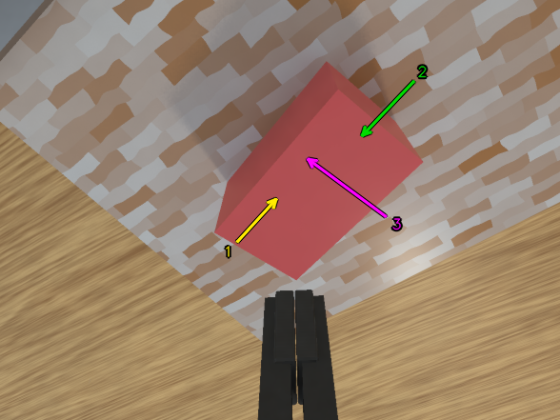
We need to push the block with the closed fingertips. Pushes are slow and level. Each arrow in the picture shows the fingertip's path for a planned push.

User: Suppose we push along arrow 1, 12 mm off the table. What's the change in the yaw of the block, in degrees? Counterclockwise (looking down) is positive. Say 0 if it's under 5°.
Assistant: 0
